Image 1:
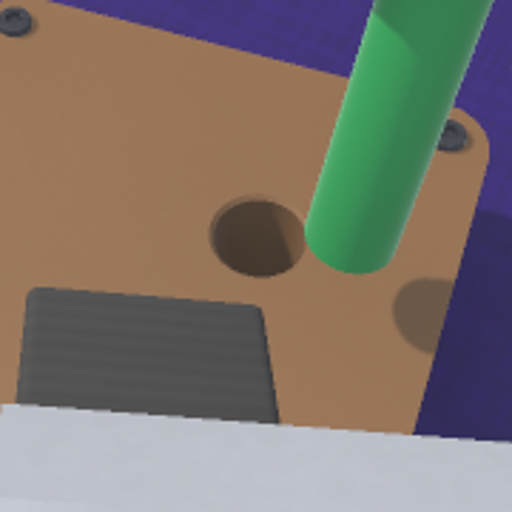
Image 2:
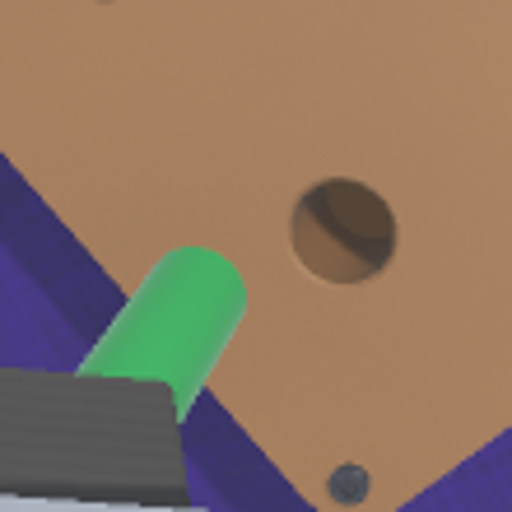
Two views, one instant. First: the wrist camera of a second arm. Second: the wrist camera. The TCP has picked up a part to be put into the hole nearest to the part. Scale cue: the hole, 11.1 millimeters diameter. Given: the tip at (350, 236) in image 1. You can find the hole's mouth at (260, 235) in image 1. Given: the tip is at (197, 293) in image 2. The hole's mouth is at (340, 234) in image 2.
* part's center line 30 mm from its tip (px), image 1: (420, 36)
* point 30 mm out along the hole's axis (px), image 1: (274, 67)
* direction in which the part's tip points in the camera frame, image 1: [-0.12, 0.66, 0.74]
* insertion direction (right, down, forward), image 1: [0.00, 0.61, 0.79]
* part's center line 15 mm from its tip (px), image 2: (152, 362)
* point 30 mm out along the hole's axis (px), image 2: (273, 321)
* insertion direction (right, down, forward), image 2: [0.35, -0.25, 0.90]
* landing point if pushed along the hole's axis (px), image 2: (229, 259)
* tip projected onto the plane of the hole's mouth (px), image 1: (339, 299)
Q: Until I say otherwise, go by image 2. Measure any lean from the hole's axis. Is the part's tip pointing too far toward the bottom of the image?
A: No
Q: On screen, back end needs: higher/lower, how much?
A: Higher, 8°
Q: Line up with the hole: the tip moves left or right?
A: right
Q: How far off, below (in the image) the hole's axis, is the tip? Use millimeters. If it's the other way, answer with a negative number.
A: 4.0
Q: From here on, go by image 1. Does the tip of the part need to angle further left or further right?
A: Further right
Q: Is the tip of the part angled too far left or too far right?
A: Too far left
